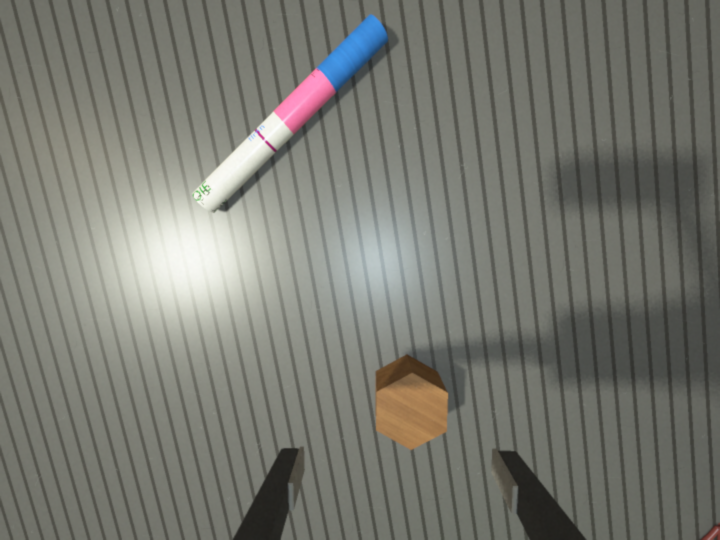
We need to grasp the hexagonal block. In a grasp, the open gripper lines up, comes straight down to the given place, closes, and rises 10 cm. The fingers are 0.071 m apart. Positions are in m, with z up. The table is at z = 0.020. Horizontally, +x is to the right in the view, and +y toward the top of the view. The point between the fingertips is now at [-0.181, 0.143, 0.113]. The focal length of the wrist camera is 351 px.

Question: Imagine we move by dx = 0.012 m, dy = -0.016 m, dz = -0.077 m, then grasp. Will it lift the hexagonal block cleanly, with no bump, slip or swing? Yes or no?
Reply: Yes

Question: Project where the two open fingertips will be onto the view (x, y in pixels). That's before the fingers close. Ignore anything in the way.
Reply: [347, 400] and [465, 401]

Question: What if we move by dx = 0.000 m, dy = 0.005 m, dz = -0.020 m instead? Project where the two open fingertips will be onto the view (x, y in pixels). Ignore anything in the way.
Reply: [312, 418] and [476, 420]

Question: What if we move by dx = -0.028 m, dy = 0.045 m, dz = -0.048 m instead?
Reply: [264, 313] and [405, 313]
